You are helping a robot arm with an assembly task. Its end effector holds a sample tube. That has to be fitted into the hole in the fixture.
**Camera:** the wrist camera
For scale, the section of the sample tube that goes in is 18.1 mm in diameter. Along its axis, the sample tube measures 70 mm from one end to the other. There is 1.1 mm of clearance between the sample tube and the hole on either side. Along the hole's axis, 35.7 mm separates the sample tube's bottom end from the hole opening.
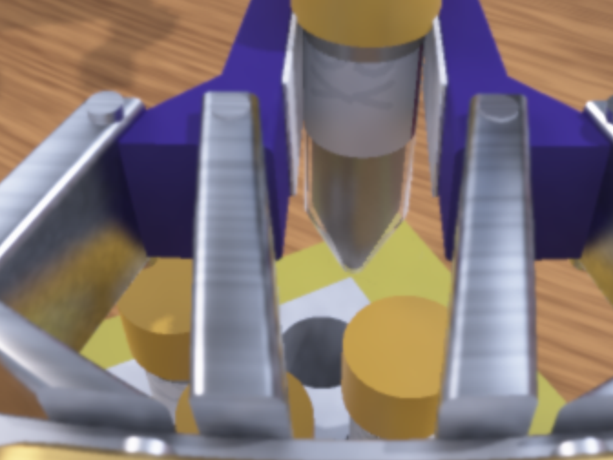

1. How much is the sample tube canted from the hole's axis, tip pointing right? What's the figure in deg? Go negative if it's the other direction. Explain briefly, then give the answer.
Tip at (353, 264)
50 mm back along its center line: (364, 37)
If it were straight, that would be at (364, 37)
The difference has a component of 0.0 px right
At about 6.72 px/mm, that's 0.0 / 6.72 = 0.0 mm
Its tail end leans asin(0.0 / 50) = 0° that way
=> 0
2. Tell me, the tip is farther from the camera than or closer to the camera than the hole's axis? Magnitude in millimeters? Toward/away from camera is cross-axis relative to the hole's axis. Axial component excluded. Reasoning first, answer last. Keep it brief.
Tip at (353, 264), hole at (321, 351)
Gap along the axis ≈ 35.7 mm
Pushed straight in, it lands at (348, 371)
Its miss has a component of 18.7 px closer to the camera
Scale that way ≈ 3.64 px/mm
Offset = 18.7 / 3.64 = 5.1 mm
=> closer, 5.1 mm
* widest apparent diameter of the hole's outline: 91 px
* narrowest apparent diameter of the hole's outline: 72 px
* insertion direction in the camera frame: [-0.05, 0.83, 0.55]
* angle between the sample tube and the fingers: 91°
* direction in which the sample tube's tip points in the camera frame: [-0.05, 0.83, 0.55]
